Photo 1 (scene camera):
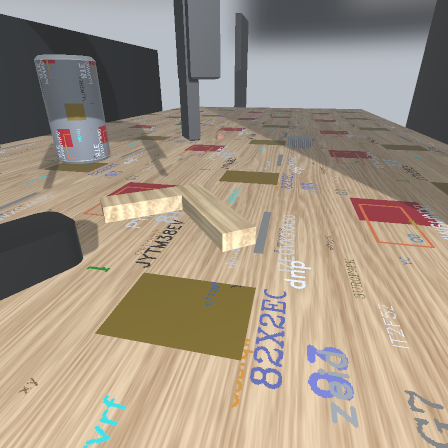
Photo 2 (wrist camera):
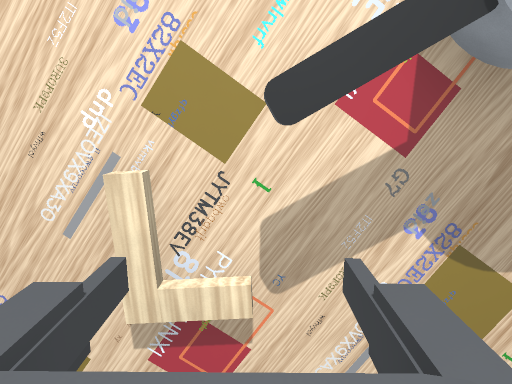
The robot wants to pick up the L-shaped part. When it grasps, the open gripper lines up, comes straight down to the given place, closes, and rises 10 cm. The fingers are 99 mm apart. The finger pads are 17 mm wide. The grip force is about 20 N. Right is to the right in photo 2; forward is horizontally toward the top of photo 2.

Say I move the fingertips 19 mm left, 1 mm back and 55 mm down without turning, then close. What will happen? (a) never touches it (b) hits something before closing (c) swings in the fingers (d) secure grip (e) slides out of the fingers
b

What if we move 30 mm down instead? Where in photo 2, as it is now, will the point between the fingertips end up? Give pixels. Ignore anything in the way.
(239, 249)

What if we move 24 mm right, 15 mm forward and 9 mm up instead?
(289, 251)

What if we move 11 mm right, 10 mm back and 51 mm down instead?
(258, 251)

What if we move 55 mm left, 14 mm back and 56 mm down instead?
(156, 253)

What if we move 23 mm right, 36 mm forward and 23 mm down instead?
(282, 186)

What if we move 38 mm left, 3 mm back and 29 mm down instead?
(170, 253)

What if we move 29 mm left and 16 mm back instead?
(174, 304)
